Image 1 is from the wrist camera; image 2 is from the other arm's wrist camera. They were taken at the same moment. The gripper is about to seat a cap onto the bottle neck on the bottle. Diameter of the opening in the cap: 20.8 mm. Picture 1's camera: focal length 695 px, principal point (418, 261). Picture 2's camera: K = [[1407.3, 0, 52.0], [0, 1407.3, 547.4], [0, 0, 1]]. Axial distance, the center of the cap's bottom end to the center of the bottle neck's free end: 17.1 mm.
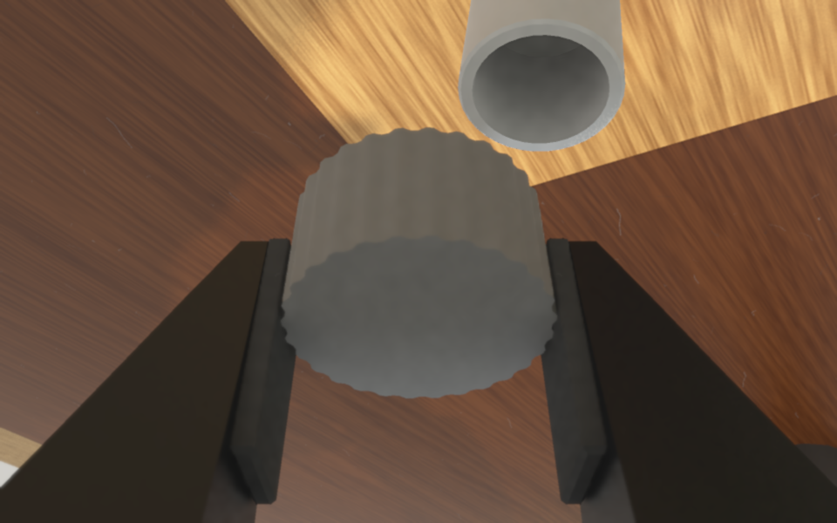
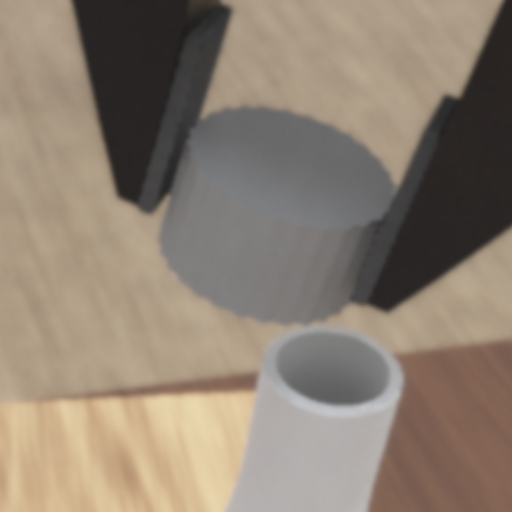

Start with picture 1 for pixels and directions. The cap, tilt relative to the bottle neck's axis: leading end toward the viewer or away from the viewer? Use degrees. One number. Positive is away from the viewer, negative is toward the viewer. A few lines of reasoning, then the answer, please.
Leading end at (418, 223)
10 mm back along its center line: (418, 295)
If it were straight, that would be at (405, 298)
The difference has a component of 4.0 px toward the viewer
At about 5.59 px/mm, that's 4.0 / 5.59 = 0.7 mm
Its back end leans asin(0.7 / 10) = 4° that way, so its leading end points away from the viewer
So: +4
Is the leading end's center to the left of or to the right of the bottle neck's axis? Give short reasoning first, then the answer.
Leading end at (418, 223), bottle neck at (539, 93)
Gap along the axis ≈ 17.1 mm
Pushed straight on, it lands at (437, 118)
Its miss has a component of 98.6 px to the left
Scale that way ≈ 8.36 px/mm
Offset = 98.6 / 8.36 = 11.8 mm
So: left
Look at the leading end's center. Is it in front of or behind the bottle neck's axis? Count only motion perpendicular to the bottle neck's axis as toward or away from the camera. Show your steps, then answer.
Picture 1: leading end at (418, 223), bottle neck at (539, 93)
Picture 2: leading end at (257, 260), bottle neck at (332, 368)
Let g be the gap along the axis, d the offset away from picture 1's camera, and s the offset to the right in picture 1
s ≈ -11.8 mm
In picture 1 it looks 13.9 mm out along the axis: 0.63 g + 0.77 d + 0.09 s = 13.9
In picture 2 it looks 11.2 mm out along the axis: 0.78 g - 0.61 d - 0.1 s = 11.2
Solving: g = 17.1 mm, d = 5.4 mm
So: behind
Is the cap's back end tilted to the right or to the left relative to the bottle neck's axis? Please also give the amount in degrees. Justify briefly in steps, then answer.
Leading end at (418, 223)
10 mm back along its center line: (418, 295)
If it were straight, that would be at (405, 298)
The difference has a component of 13.3 px to the right
At about 9.97 px/mm, that's 13.3 / 9.97 = 1.3 mm
Its back end leans asin(1.3 / 10) = 7° that way, so its leading end points to the left
So: 7° right
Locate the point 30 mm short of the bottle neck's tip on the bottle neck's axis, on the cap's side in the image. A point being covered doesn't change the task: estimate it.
(529, 307)
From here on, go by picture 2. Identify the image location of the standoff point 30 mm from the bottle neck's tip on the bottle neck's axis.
(380, 176)
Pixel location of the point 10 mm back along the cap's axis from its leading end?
(282, 193)
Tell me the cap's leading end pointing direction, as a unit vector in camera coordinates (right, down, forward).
[-0.20, 0.67, 0.71]
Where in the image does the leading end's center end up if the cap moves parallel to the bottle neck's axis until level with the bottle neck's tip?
(238, 363)
